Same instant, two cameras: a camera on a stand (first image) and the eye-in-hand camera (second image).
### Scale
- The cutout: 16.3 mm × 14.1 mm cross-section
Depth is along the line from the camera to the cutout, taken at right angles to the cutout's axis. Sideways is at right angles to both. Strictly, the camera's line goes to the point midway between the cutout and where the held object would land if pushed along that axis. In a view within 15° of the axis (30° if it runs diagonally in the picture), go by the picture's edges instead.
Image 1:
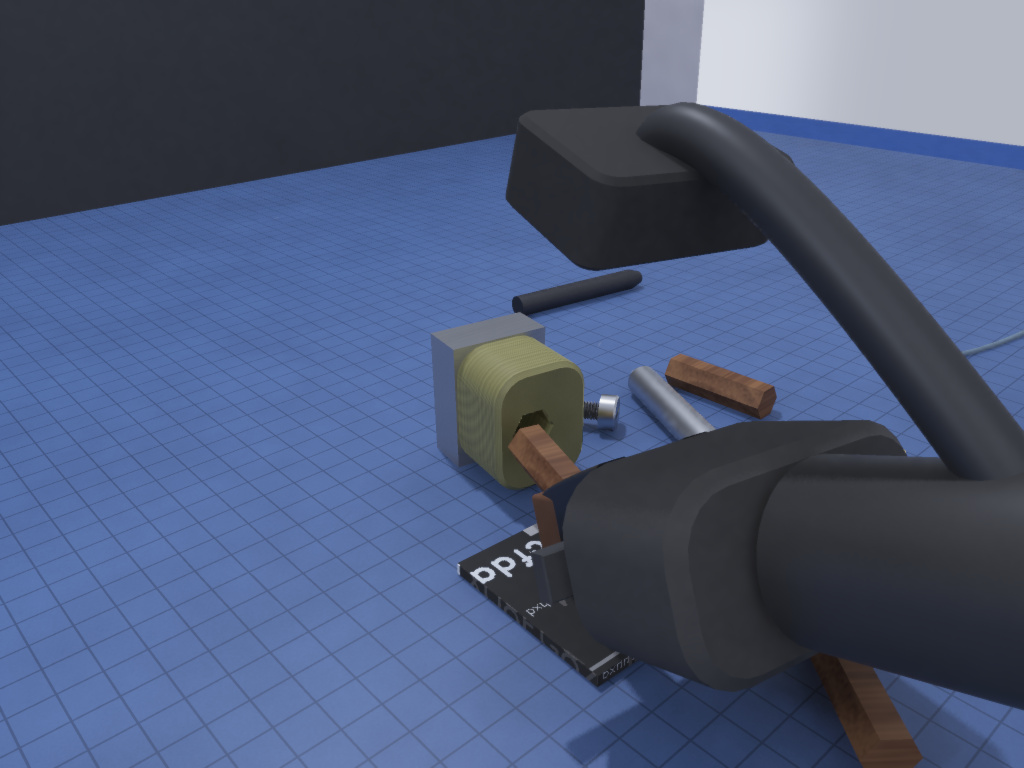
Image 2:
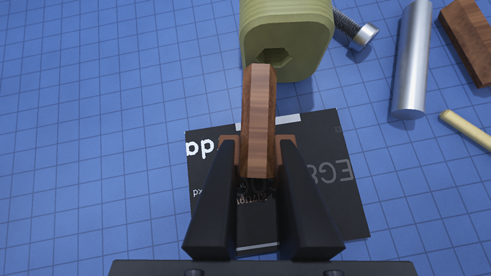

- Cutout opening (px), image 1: (533, 430)
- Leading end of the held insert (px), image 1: (526, 441)
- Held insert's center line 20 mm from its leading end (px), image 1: (555, 475)
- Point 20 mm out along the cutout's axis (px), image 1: (564, 454)
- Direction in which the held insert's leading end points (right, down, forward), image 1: [-0.47, -0.51, 0.72]
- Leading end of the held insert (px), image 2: (260, 69)
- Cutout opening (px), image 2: (273, 58)
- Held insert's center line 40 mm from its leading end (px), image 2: (256, 157)
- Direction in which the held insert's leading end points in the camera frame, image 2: [0.04, -0.99, 0.10]
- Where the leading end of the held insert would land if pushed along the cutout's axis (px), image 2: (259, 59)
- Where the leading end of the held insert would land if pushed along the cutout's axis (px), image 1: (518, 435)
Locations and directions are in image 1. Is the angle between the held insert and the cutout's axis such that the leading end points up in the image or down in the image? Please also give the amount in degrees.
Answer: Up, 8°
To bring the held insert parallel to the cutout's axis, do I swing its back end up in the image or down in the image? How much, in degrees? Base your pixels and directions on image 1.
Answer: Up, 8°
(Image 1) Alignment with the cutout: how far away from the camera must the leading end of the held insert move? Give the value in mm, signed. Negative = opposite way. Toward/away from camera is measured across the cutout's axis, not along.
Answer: 4
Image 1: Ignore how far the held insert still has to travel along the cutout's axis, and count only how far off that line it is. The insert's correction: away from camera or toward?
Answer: Away from the camera.
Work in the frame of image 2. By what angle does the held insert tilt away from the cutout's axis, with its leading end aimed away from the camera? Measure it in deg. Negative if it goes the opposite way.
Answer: -8
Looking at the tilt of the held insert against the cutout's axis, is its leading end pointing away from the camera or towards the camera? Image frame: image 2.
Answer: Towards
